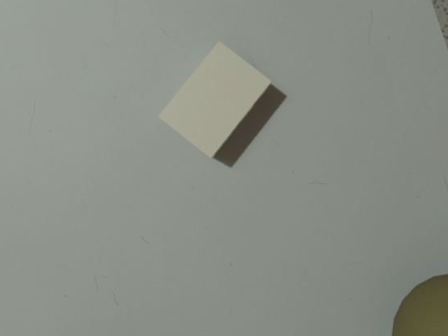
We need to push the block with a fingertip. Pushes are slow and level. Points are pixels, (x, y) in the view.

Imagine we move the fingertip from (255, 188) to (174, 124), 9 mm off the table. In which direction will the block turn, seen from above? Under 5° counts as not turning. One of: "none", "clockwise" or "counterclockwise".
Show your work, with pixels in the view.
In the view, it goes mostly left.
The center of mass is at (215, 101).
The push's line passes below the center of mass.
Pushing left, below the center of mass, turns it clockwise.
Answer: clockwise
